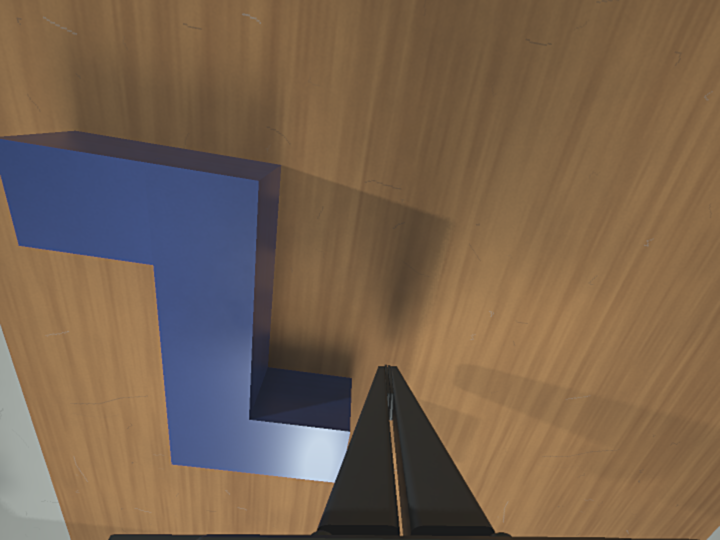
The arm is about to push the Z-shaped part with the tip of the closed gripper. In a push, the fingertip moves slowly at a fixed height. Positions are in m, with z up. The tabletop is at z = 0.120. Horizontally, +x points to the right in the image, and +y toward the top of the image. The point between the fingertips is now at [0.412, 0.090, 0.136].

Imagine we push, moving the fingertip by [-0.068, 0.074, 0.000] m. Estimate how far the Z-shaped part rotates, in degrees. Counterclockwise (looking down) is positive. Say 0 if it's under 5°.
24
